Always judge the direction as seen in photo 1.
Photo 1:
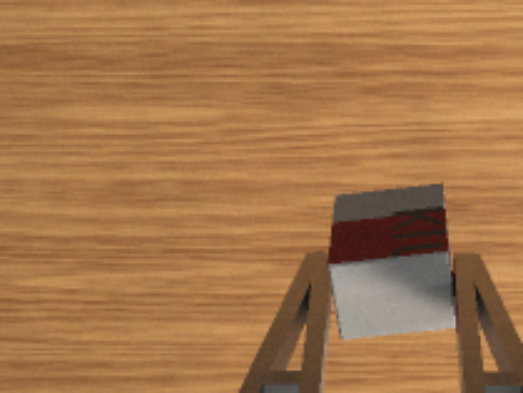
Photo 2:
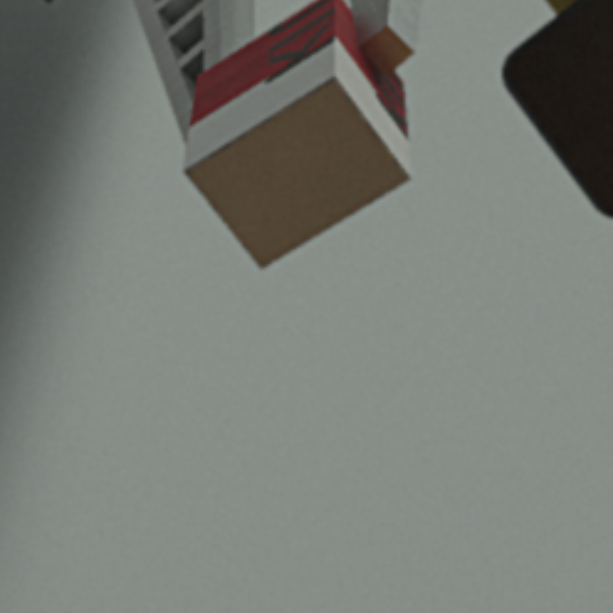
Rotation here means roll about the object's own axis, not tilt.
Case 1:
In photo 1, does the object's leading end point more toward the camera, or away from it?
away
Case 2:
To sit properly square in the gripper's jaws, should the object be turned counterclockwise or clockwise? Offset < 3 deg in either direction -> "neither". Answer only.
clockwise
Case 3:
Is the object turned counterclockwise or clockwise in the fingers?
counterclockwise
